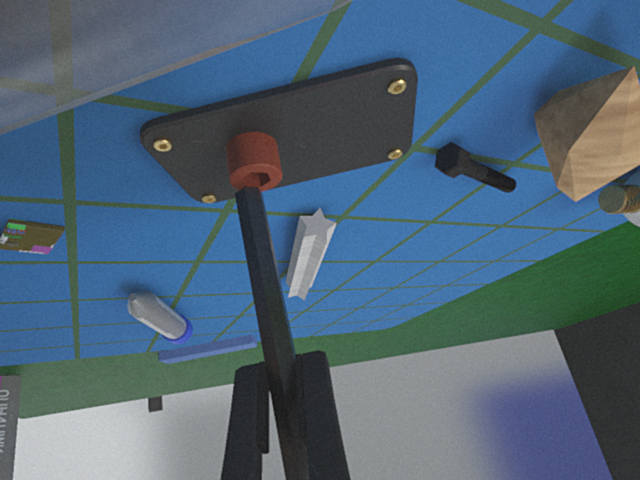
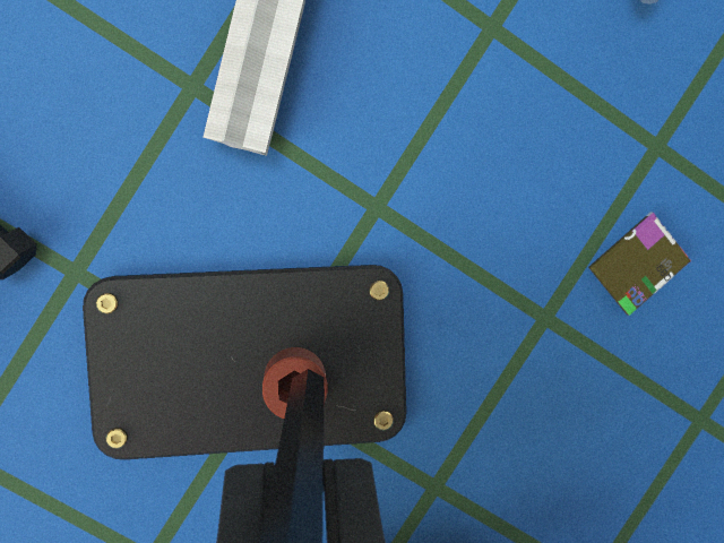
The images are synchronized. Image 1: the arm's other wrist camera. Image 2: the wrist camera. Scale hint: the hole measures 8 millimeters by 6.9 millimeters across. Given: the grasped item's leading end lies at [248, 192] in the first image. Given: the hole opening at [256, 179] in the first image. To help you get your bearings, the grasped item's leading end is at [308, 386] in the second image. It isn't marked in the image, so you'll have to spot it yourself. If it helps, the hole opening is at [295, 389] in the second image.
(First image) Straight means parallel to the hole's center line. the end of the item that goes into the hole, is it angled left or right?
left
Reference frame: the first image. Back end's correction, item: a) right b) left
b
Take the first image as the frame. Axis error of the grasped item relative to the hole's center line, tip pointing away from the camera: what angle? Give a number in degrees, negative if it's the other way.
1
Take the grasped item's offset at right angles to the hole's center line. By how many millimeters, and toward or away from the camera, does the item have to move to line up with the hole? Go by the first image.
2 mm toward the camera.
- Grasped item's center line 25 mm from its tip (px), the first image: [266, 283]
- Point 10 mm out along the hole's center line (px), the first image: [261, 214]
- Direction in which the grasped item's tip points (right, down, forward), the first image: [-0.23, -0.89, 0.39]
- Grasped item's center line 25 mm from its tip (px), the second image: [304, 425]
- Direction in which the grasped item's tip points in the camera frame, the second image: [-0.05, -0.10, 0.99]
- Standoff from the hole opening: 2 mm
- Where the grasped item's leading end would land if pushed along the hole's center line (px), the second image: [308, 383]
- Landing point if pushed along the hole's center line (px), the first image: [247, 184]
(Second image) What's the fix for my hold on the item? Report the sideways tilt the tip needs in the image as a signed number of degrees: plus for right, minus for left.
-3°
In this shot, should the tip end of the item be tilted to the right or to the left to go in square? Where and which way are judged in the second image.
It should be tilted to the left.
